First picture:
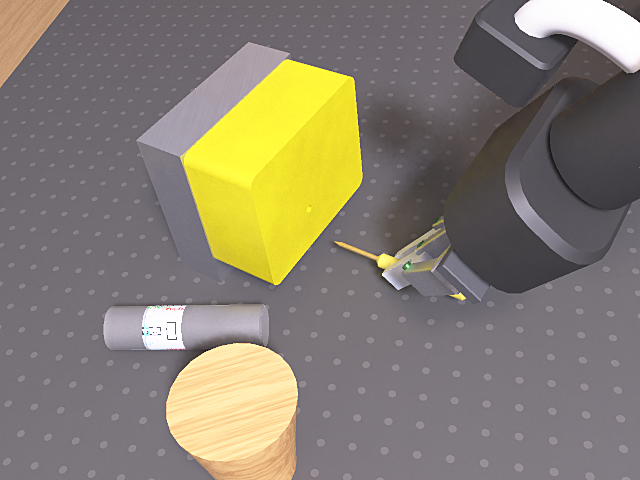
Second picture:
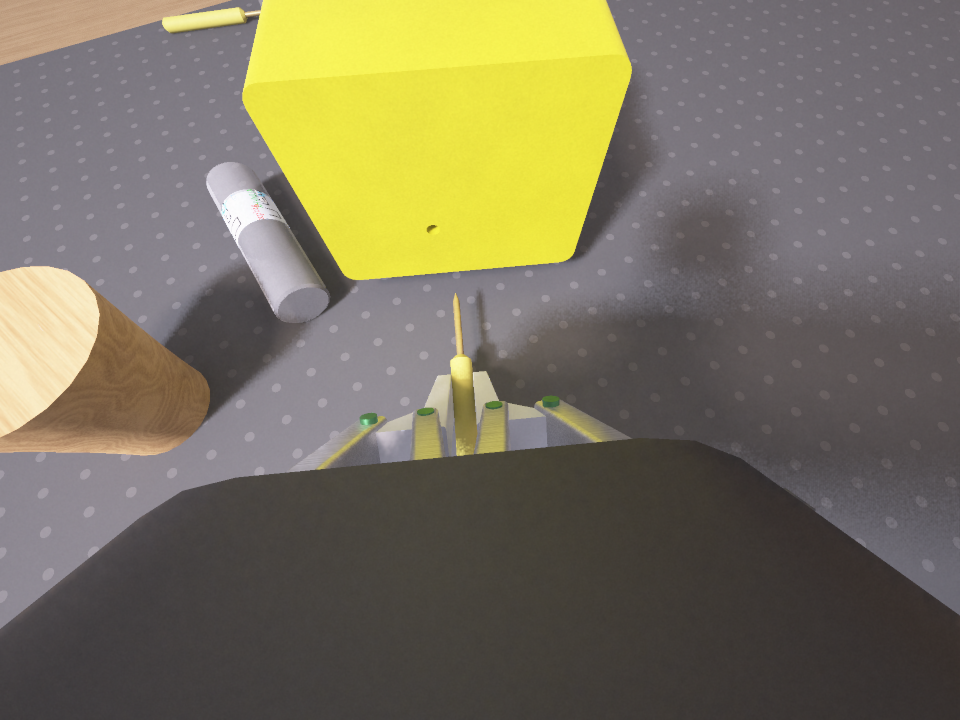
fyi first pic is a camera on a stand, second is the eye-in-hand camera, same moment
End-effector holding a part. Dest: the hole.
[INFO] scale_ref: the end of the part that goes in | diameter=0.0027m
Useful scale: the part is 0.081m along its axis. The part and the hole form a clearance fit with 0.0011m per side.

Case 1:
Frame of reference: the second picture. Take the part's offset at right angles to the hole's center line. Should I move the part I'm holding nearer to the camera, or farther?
I should move it nearer.
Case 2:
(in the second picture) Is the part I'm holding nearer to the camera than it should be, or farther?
It's farther than it should be.
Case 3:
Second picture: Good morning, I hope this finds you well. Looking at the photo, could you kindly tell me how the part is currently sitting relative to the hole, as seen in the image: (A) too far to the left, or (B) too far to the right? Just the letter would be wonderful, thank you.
B
